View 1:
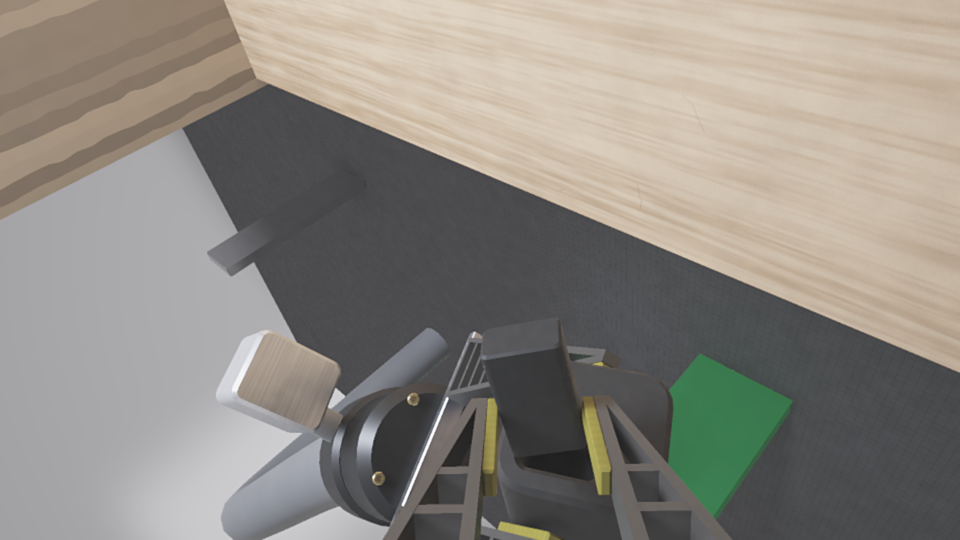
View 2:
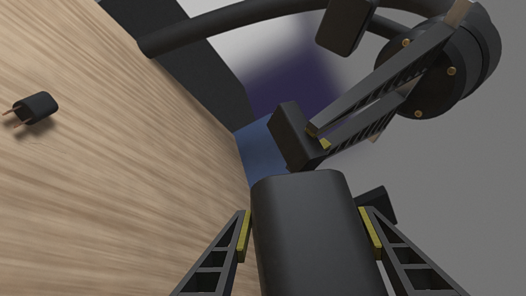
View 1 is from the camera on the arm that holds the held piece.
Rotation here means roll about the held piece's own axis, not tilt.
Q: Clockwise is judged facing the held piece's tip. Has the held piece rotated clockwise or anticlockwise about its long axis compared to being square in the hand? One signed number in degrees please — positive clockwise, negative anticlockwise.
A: -1.8
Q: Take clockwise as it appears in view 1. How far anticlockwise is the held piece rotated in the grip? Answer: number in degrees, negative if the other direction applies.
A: -1.8
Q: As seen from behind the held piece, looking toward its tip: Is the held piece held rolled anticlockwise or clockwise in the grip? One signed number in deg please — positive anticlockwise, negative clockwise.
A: -1.8
